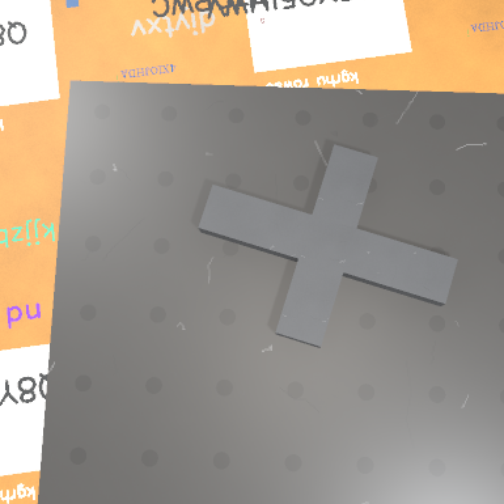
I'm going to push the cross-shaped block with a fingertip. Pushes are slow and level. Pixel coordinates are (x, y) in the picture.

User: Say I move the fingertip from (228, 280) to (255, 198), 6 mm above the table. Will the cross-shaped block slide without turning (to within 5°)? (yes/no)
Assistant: no

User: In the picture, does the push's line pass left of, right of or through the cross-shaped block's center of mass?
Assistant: Left of it

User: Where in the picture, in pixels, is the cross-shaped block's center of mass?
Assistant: (327, 245)

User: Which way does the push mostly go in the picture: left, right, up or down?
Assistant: up
